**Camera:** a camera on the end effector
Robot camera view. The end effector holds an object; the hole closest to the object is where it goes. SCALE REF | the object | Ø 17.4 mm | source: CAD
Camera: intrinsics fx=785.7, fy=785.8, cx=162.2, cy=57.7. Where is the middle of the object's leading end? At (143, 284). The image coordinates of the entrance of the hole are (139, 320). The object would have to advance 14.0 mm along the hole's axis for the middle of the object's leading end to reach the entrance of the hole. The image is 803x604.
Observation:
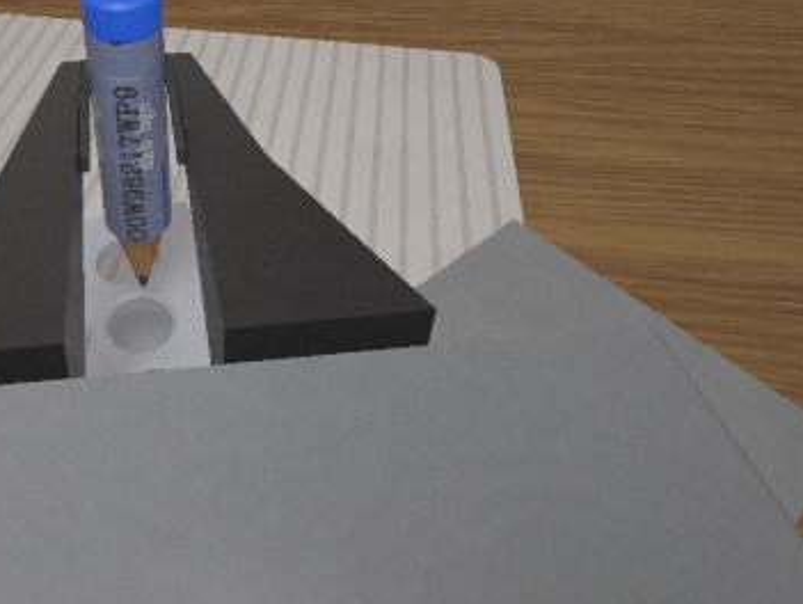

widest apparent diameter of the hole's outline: 66 px
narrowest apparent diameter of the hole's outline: 54 px
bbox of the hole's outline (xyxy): [106, 294, 172, 349]
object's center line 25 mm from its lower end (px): (138, 219)
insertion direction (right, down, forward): [0.06, 0.83, 0.55]
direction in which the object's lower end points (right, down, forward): [0.04, 0.83, 0.56]
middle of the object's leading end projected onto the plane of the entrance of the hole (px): (147, 317)

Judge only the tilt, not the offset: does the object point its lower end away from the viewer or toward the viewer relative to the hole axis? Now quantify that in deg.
1° away

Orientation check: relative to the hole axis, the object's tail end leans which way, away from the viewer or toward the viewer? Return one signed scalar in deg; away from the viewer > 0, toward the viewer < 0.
-1

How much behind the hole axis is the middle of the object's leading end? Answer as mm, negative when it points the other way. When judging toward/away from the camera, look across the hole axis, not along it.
0.9

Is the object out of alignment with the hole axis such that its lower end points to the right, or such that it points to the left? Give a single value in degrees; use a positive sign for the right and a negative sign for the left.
-1
